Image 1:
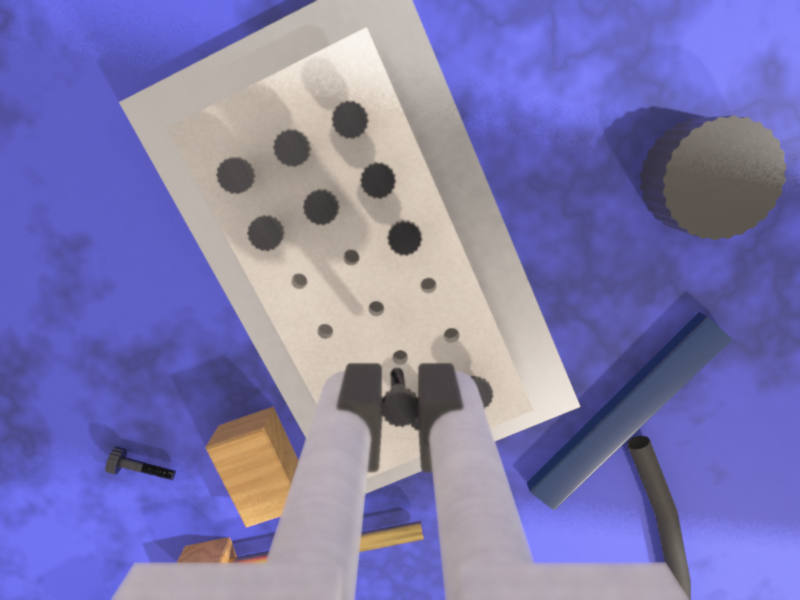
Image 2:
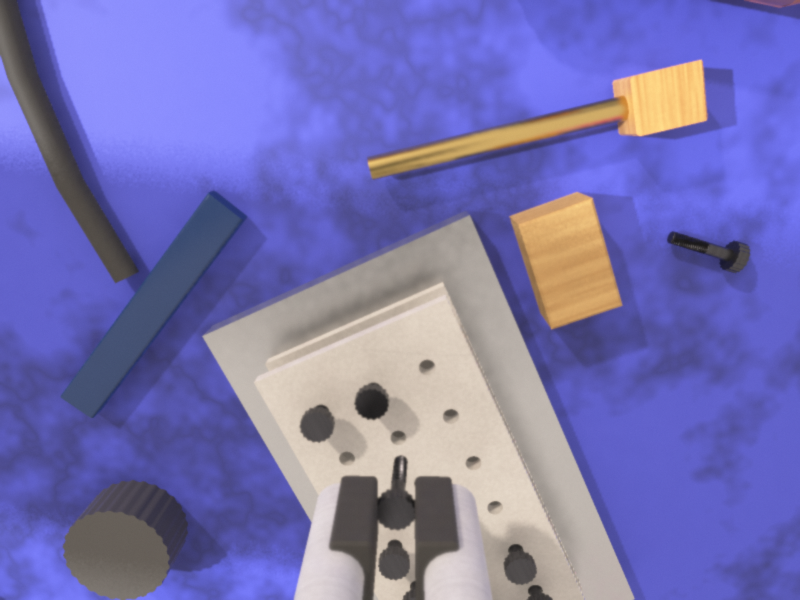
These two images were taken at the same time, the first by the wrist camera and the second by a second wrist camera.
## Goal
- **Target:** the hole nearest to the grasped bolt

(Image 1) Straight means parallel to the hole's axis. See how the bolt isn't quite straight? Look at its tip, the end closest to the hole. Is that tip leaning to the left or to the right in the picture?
Left
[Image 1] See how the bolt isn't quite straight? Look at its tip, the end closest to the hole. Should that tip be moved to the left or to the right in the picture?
Right
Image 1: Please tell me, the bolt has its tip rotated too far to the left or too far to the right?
Too far to the left.
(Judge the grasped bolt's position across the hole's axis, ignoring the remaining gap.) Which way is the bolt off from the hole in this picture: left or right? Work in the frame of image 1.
left
